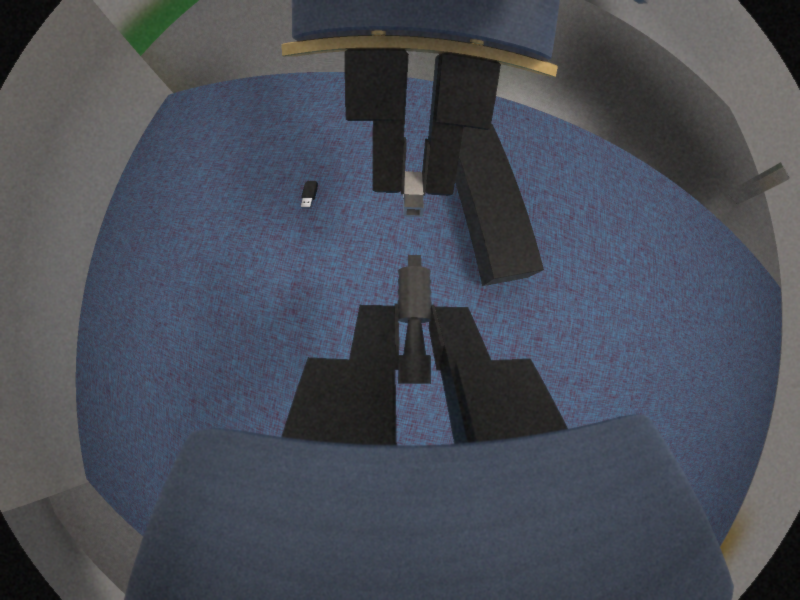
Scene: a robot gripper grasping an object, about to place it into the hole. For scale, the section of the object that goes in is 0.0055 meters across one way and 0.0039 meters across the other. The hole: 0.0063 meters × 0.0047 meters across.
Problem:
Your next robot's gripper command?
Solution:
It's lined up and straight, so push it straight in.

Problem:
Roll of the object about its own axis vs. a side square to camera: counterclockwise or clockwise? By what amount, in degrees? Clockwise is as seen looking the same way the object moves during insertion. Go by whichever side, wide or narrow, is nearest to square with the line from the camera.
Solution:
Can't tell exactly from this view: probably between 10 degrees clockwise and 23 degrees counterclockwise. A closer look or another angle would help.

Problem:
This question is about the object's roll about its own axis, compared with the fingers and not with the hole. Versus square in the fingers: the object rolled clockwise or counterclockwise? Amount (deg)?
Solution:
Unclear from this view: somewhere between 23 degrees clockwise and 11 degrees counterclockwise. A closer look or another angle would help.

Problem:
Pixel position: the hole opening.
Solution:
[413, 212]

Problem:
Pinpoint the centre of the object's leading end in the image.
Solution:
[414, 257]

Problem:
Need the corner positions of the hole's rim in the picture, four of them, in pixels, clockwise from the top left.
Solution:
[406, 208], [420, 209], [419, 215], [406, 214]

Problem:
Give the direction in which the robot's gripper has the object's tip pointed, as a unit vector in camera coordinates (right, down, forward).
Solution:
[0.01, -0.95, 0.32]

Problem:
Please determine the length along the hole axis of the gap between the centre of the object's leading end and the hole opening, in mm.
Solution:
23.5 mm

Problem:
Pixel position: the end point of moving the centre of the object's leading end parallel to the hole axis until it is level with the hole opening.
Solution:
[413, 212]

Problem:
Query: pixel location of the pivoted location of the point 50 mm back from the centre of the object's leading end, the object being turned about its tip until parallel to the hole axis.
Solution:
[414, 379]
